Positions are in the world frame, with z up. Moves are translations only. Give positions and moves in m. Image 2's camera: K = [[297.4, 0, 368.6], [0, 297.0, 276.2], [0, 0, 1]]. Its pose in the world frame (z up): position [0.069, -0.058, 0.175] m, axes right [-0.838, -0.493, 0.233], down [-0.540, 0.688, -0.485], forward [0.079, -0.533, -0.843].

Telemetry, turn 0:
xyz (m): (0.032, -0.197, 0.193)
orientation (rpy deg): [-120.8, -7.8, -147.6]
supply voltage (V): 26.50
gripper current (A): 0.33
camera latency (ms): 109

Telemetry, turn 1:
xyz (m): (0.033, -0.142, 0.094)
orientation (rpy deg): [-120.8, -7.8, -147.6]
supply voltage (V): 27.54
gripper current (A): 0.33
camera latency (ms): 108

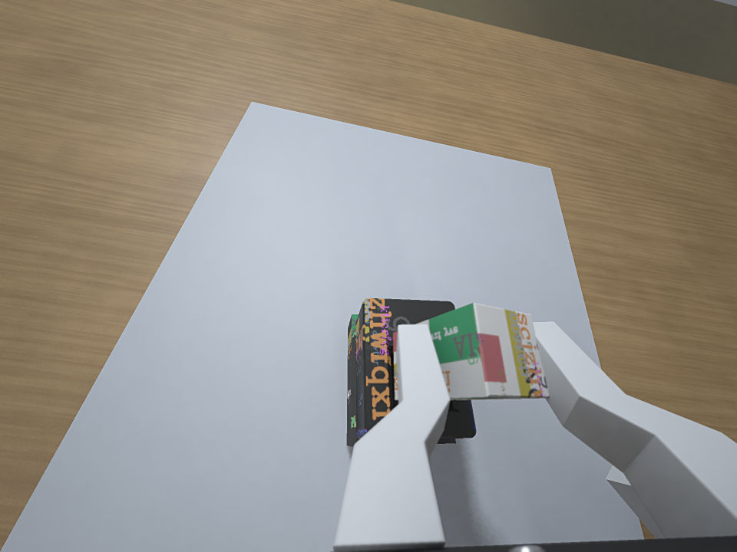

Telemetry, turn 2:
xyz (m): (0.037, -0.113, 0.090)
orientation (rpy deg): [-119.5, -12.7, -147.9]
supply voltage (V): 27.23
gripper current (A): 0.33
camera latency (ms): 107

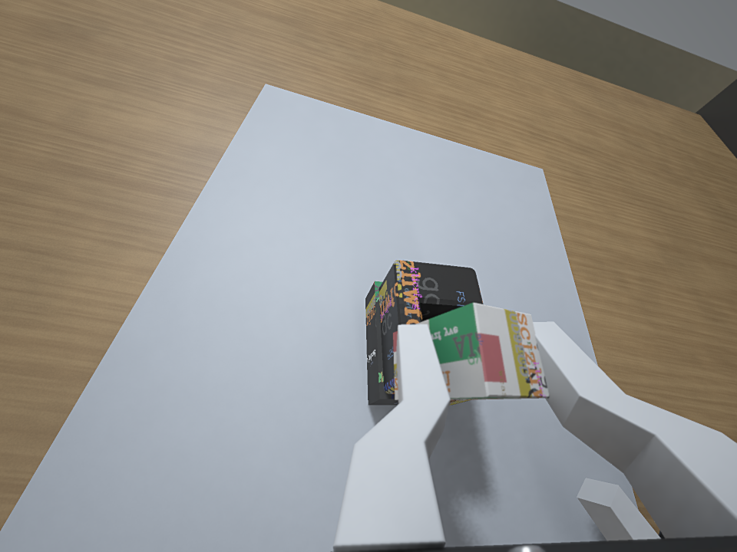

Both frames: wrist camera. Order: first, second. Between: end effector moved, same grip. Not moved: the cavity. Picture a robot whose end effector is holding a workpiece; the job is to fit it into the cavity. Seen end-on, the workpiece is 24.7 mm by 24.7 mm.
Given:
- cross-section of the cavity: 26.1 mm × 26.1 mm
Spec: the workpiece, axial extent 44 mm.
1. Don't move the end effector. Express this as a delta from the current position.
(0.000, 0.000, 0.000)
